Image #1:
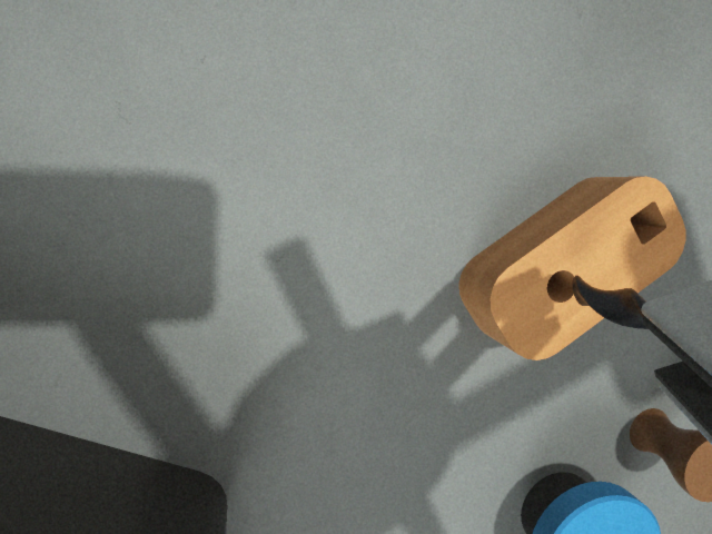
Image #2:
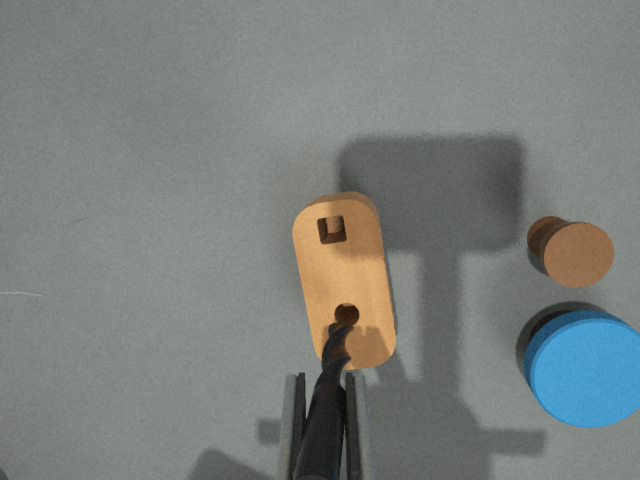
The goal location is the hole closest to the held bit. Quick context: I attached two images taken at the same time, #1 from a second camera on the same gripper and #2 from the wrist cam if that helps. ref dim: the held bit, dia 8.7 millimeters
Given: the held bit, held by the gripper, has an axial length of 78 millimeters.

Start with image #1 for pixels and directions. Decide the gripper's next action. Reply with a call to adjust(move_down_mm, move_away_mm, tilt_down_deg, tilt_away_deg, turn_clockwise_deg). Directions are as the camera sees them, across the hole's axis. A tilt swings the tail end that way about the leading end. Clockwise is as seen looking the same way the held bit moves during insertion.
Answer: adjust(0.4, 1.4, -1, 0, 0)
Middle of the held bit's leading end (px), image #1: (580, 290)
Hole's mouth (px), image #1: (561, 286)
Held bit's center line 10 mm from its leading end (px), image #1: (604, 299)
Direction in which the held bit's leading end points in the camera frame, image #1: [-0.21, -0.17, 0.96]
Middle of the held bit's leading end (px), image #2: (341, 327)
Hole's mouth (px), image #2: (346, 314)
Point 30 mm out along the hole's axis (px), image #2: (340, 351)
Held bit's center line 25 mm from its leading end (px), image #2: (335, 362)
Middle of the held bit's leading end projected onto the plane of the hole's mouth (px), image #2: (343, 316)
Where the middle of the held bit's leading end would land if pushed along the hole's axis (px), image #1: (558, 283)
